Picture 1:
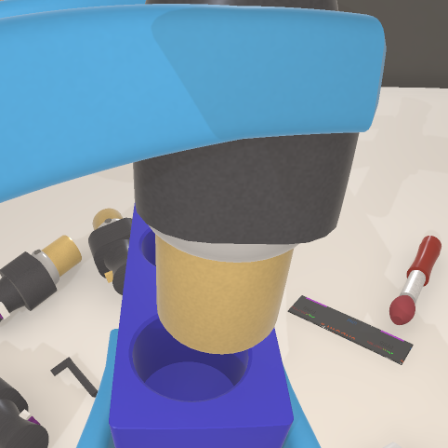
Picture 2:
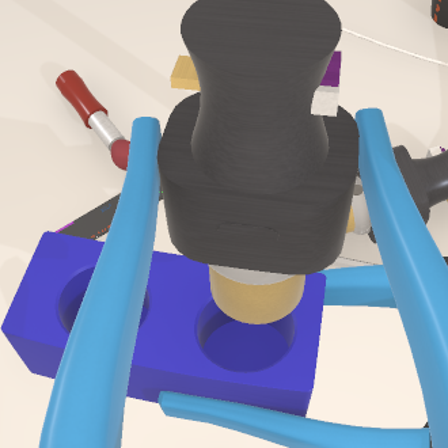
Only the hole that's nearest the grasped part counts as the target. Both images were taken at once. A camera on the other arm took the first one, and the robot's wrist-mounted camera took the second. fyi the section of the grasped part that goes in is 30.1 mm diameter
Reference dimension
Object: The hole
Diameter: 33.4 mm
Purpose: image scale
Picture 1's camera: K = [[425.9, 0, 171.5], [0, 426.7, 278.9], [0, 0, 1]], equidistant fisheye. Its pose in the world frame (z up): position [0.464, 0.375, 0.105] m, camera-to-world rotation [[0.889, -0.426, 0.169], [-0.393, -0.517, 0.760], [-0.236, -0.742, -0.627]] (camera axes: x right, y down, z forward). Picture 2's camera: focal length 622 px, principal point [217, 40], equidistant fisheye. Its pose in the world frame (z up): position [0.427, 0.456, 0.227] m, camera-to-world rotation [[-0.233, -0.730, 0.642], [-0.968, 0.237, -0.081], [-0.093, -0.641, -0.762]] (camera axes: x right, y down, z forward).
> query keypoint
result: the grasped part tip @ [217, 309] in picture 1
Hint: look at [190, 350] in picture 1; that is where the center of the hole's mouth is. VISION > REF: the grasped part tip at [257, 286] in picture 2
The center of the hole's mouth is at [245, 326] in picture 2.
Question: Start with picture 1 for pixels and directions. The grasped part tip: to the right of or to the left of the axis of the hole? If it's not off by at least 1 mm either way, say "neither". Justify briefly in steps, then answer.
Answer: Tip at [217, 309], hole at [190, 350]
Gap along the axis ≈ 18.9 mm
Pushed straight in, it lands at [212, 357]
Its miss has a component of 22.4 px to the right
Scale that way ≈ 3.53 px/mm
Offset = 22.4 / 3.53 = 6.3 mm
So: Right
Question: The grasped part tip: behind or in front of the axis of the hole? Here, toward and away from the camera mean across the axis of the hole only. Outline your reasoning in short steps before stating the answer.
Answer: Picture 1: tip at [217, 309], hole at [190, 350]
Picture 2: tip at [257, 286], hole at [245, 326]
Let g be the gap along the axis, d the offset away from picture 1's camera, and s the offset to the right in picture 1
s ≈ 6.3 mm
In picture 1 it looks 10.3 mm out along the axis: 0.64 g + 0.77 d - 0.03 s = 10.3
In picture 2 it looks 3.7 mm across the axis (right is positive): -0.96 d + 0.27 s = 3.7
Solving: g = 18.9 mm, d = -2.1 mm
So: In front
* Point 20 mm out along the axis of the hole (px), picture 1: [192, 299]
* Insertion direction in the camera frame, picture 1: [0.01, 0.76, 0.65]
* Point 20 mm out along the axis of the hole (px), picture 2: [245, 299]
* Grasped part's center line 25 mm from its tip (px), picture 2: [258, 242]
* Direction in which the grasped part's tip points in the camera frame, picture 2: [0.04, 0.81, 0.59]
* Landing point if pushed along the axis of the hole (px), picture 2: [256, 312]
